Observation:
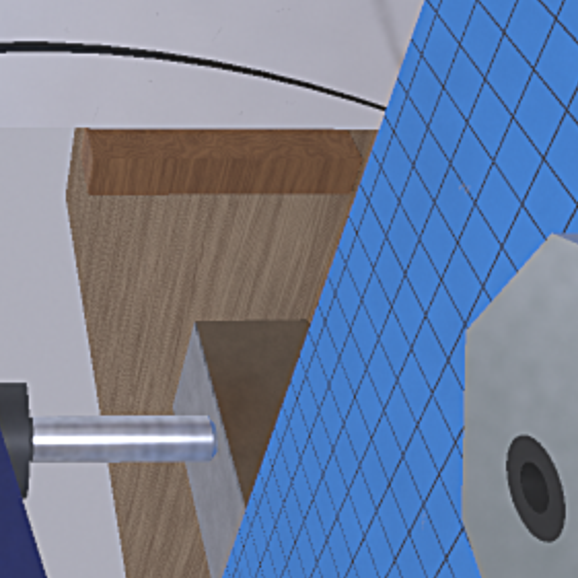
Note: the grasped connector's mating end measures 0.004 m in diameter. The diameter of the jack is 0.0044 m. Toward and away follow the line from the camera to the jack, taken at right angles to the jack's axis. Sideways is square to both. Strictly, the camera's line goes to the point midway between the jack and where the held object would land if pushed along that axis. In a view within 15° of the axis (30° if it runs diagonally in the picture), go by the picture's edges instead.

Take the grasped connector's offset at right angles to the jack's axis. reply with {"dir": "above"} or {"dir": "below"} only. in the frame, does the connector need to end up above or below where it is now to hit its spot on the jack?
{"dir": "below"}

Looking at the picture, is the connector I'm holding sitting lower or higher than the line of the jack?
higher

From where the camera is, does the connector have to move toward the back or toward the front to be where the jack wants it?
front

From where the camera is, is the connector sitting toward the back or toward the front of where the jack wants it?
back

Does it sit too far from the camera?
Yes.
